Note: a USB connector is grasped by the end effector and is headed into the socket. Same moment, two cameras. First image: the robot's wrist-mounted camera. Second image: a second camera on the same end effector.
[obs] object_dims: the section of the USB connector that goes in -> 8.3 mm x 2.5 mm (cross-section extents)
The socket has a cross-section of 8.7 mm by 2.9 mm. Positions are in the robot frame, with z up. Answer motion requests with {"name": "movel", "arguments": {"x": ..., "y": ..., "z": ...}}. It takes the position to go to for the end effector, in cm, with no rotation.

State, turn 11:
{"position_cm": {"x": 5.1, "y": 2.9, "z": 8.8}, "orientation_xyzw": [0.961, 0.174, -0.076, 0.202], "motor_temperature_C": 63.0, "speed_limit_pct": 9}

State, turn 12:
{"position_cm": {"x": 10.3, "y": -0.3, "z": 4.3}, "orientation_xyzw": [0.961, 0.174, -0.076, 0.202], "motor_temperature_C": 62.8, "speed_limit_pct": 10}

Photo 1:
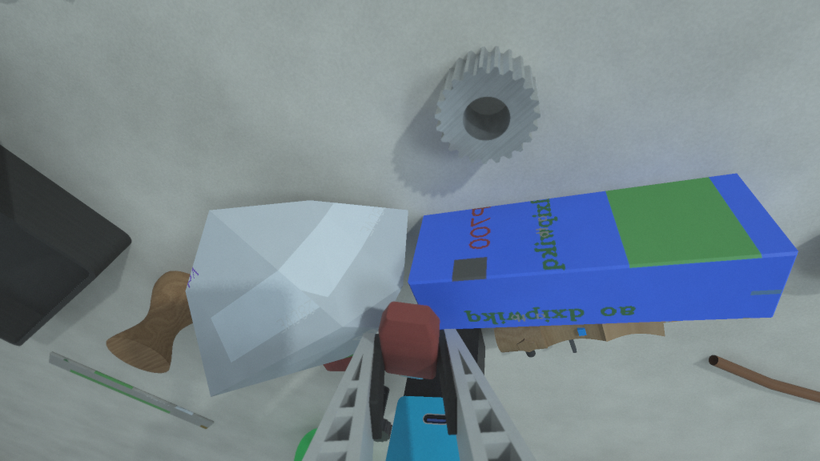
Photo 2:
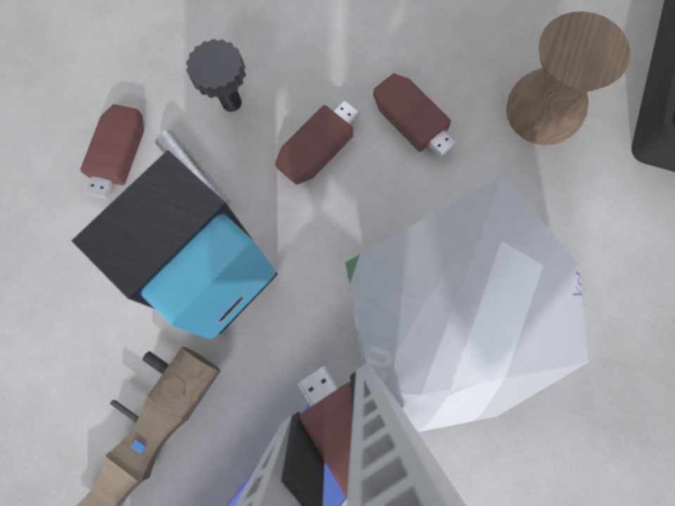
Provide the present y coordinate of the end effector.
-0.3 cm
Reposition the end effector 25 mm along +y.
{"name": "movel", "arguments": {"x": 10.3, "y": 2.2, "z": 4.3}}
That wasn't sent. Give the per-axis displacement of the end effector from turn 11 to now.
{"x": 5.2, "y": -3.2, "z": -4.5}
